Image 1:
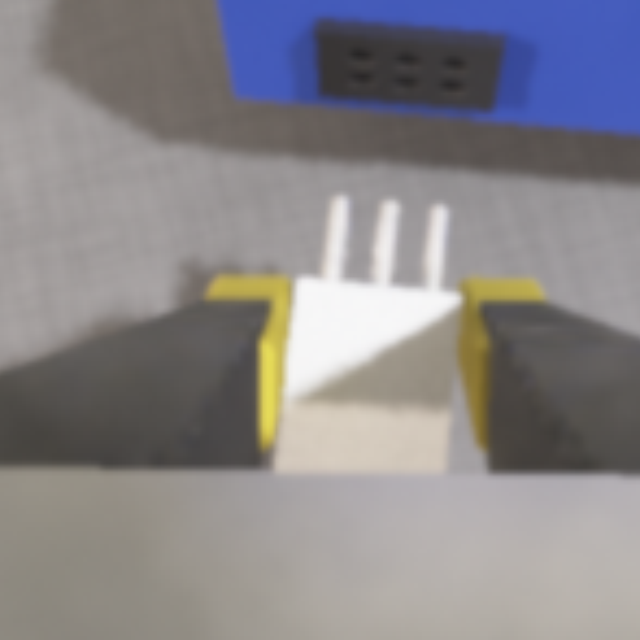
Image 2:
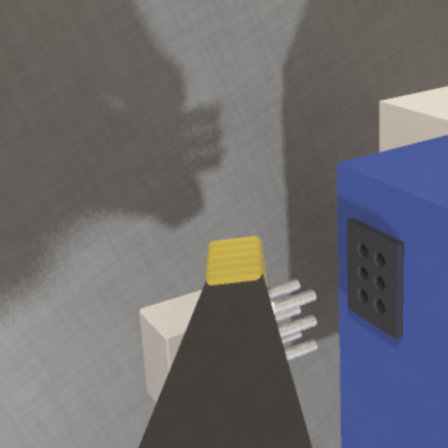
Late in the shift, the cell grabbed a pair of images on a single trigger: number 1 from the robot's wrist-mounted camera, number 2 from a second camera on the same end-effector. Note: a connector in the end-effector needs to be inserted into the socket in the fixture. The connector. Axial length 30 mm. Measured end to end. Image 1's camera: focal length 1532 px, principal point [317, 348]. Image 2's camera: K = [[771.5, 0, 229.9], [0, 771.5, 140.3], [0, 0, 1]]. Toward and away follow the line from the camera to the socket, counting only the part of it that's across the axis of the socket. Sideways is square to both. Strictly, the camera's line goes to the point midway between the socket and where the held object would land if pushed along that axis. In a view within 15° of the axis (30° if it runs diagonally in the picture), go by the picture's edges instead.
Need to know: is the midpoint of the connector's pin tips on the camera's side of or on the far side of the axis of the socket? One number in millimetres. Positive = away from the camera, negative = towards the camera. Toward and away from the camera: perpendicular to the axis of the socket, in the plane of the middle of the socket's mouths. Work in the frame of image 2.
-3.3
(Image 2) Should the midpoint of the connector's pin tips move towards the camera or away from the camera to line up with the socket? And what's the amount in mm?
Away, 3.3 mm
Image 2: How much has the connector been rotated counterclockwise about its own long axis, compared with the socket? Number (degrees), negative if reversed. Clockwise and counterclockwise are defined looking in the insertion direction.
0
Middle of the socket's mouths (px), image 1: [407, 74]
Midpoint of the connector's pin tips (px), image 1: [390, 215]
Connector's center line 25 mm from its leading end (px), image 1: [363, 447]
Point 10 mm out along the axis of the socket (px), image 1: [398, 156]
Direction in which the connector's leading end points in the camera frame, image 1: [0.12, -0.95, 0.30]
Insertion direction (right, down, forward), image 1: [0.12, -0.95, 0.30]
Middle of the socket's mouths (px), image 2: [370, 278]
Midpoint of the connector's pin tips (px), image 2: [305, 314]
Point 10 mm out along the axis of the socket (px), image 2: [330, 292]
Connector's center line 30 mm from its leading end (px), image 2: [156, 366]
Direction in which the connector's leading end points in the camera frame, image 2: [0.87, -0.19, 0.46]
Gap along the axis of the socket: 18.7 mm
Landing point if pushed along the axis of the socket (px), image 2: [384, 285]
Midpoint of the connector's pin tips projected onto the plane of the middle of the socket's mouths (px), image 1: [407, 56]
